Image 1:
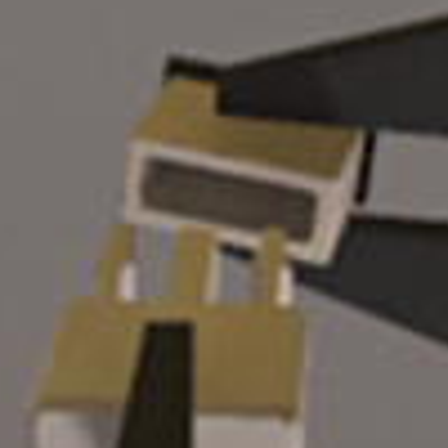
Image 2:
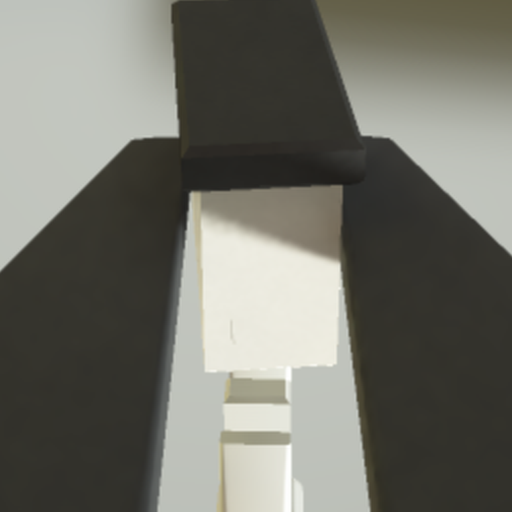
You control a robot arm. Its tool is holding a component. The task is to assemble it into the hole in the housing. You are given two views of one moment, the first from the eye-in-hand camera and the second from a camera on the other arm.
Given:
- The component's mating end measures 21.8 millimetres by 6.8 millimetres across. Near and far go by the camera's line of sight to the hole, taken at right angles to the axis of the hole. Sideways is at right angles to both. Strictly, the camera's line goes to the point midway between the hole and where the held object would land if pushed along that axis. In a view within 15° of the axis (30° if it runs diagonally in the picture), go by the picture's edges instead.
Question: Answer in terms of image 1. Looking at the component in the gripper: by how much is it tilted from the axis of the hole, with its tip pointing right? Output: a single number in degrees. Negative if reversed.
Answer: -9.2

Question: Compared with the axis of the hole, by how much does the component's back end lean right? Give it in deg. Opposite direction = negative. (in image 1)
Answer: 9.2

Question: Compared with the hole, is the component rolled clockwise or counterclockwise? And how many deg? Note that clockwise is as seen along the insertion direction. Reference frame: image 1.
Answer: 6.8° counterclockwise

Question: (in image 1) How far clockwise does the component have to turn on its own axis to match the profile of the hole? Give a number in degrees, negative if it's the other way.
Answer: 6.8

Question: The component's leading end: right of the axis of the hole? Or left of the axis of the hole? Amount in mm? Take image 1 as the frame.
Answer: 0.2 mm right

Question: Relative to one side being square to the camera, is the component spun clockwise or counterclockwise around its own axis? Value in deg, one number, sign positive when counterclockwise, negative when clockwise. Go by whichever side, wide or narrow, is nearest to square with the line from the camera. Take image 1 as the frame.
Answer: 9.8
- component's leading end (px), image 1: (199, 251)
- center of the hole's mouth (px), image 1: (226, 199)
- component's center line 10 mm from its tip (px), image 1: (191, 295)
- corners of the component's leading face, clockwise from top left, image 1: (115, 222), (284, 227), (284, 280), (116, 275)
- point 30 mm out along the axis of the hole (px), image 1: (157, 322)
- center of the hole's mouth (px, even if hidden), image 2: (257, 278)
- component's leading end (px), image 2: (257, 387)
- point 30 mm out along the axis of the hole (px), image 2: (257, 502)
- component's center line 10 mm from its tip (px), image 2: (257, 471)
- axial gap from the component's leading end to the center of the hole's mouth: 13.7 mm
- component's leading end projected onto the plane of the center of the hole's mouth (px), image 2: (257, 279)
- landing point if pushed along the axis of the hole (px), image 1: (228, 200)

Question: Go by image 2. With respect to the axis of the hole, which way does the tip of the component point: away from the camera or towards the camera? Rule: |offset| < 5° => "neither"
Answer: away

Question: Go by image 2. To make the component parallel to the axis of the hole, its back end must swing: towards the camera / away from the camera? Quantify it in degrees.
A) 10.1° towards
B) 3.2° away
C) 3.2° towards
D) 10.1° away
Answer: D
